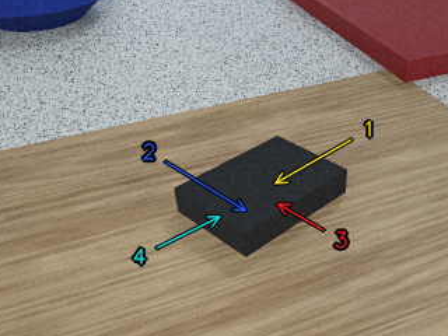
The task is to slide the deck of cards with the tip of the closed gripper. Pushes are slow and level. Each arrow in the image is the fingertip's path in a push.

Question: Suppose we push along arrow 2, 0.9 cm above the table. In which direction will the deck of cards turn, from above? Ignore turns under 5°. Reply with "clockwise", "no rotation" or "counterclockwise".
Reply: counterclockwise
